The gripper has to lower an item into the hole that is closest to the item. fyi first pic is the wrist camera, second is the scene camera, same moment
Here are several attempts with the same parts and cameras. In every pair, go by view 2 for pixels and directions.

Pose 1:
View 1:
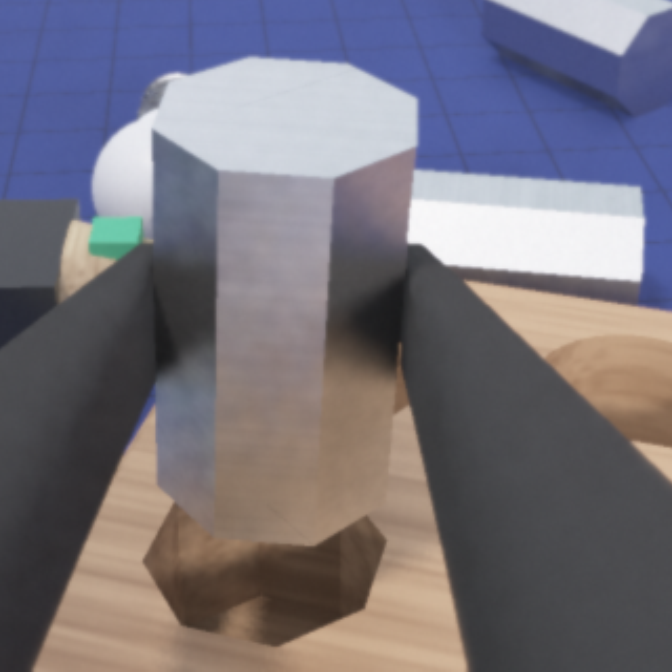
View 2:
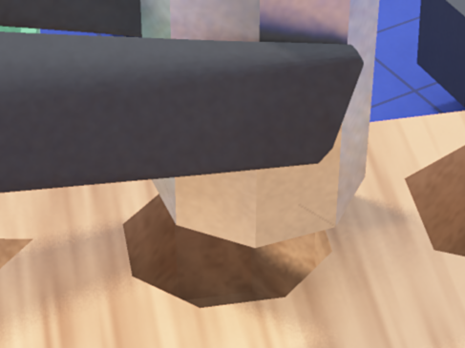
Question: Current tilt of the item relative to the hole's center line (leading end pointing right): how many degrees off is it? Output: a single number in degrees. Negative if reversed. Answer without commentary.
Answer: -2
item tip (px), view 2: (256,175)
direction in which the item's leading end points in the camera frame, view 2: [0.02, 0.73, 0.69]

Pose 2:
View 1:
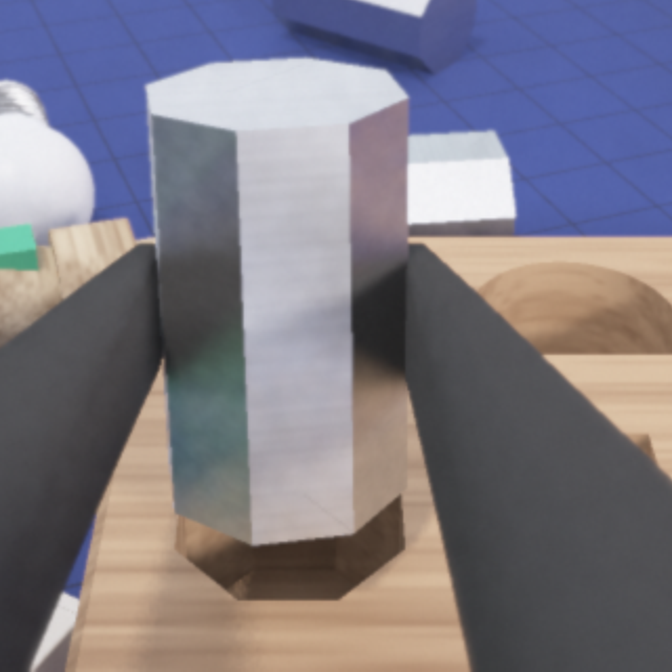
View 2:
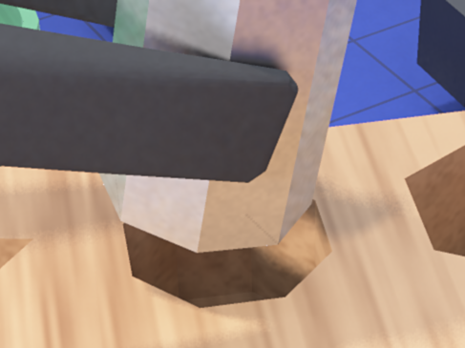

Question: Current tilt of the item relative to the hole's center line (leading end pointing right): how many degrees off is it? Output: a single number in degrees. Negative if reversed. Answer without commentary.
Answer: -10
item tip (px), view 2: (204,187)
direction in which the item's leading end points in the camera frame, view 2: [-0.13, 0.77, 0.62]

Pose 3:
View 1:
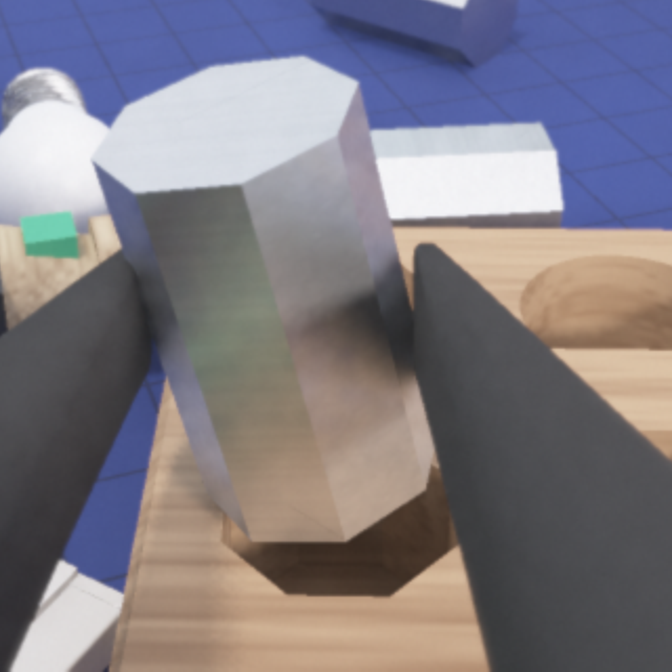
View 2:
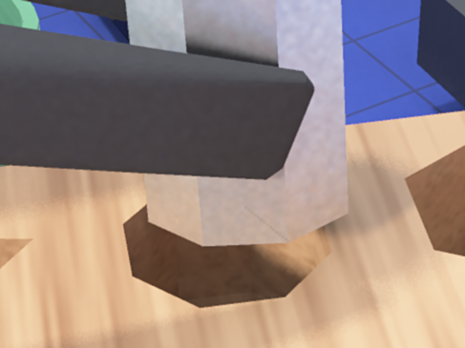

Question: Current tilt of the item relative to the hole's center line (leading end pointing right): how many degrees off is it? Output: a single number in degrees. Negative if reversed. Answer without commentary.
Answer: 2
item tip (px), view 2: (249,199)
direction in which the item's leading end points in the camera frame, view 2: [0.08, 0.87, 0.48]

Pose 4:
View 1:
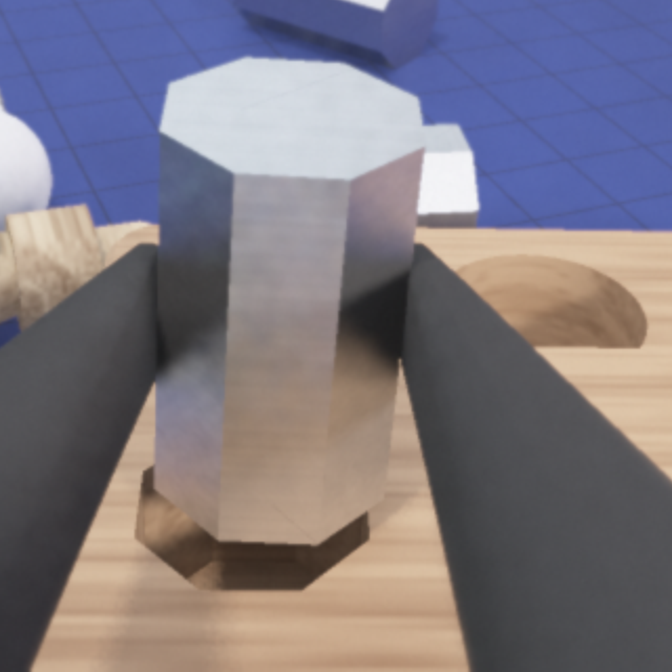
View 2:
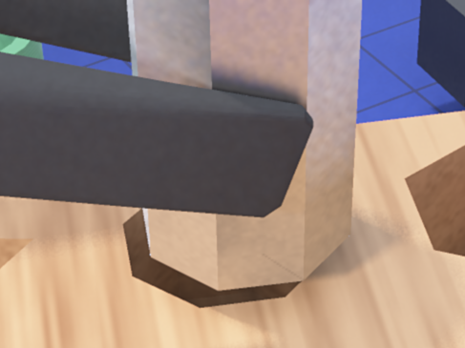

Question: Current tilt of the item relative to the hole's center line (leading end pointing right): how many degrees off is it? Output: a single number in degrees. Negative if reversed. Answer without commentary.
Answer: 0
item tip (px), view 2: (244,218)
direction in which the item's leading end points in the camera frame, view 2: [0.04, 0.73, 0.69]

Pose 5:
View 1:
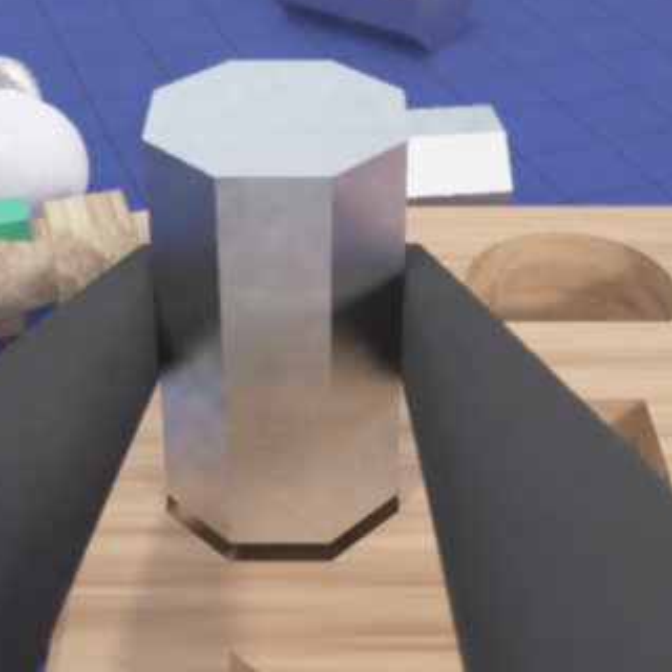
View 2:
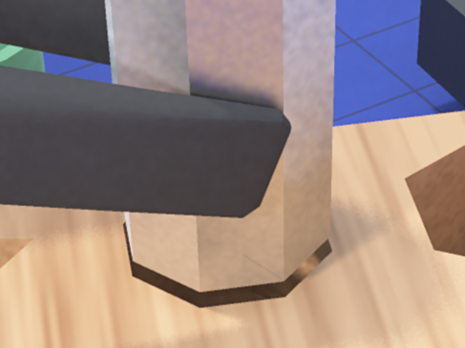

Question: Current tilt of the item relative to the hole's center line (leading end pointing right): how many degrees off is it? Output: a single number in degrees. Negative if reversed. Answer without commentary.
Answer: 0
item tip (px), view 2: (225,222)
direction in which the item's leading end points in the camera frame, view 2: [0.05, 0.75, 0.66]
